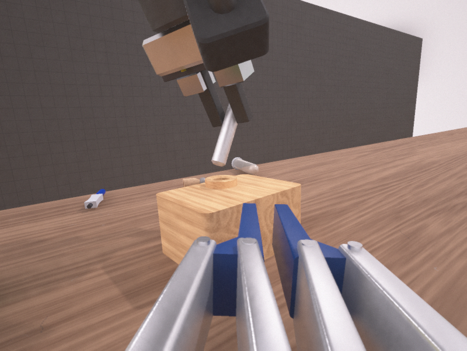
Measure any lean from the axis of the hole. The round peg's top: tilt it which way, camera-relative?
Toward the camera.
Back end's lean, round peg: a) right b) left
a
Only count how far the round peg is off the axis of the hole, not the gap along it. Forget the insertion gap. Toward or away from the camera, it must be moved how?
Toward the camera
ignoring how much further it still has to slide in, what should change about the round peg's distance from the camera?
make it closer
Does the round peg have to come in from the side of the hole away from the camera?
Yes
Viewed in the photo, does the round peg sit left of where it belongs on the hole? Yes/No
Yes
